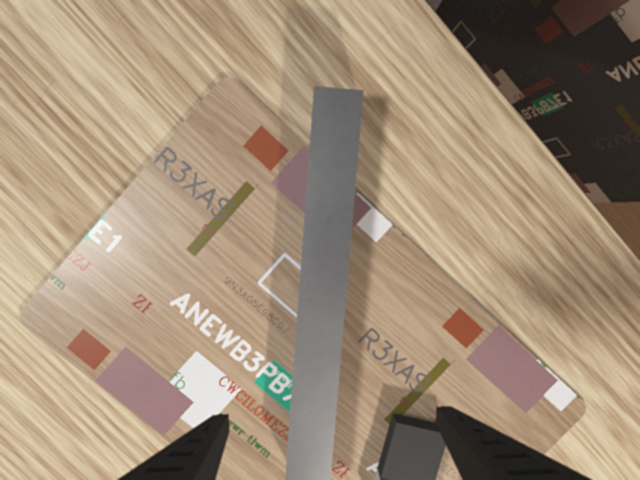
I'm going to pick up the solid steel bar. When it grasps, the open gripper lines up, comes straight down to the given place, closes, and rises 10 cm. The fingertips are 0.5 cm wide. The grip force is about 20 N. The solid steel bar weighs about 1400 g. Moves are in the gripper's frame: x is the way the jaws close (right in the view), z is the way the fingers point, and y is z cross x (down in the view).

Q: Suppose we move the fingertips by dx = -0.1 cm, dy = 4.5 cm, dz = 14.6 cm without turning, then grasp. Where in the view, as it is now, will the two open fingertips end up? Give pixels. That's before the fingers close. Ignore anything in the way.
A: [278, 358] and [362, 355]

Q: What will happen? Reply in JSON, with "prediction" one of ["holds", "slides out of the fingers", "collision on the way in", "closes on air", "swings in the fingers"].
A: {"prediction": "swings in the fingers"}

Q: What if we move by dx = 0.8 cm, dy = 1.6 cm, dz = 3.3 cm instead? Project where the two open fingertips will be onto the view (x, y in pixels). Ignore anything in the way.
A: [271, 409] and [426, 403]

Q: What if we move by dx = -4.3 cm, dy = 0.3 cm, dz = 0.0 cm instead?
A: [82, 437] and [291, 429]
